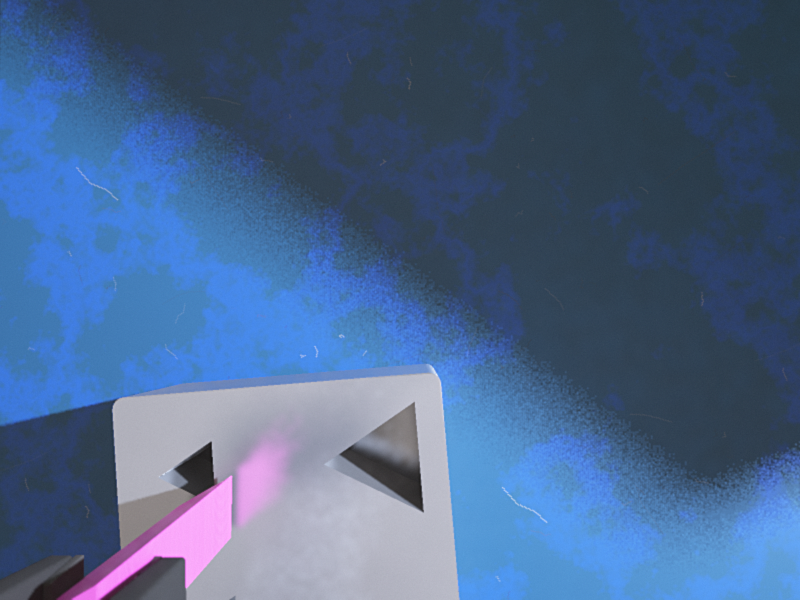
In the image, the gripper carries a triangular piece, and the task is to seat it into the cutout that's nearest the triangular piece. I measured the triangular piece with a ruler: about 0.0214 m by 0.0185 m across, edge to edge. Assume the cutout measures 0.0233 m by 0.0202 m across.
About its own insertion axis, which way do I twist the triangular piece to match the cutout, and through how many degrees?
Counterclockwise, through 5 degrees.

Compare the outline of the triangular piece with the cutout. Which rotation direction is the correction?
Counterclockwise

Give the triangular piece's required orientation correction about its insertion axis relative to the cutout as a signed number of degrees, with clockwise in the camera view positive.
-5°

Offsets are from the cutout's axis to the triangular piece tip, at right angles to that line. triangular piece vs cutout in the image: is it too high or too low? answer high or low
low

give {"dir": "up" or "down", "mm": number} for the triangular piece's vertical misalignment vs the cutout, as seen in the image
{"dir": "down", "mm": 9.9}

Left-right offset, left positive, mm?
-8.3 mm

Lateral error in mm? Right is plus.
8.3 mm

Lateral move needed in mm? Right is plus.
-8.3 mm
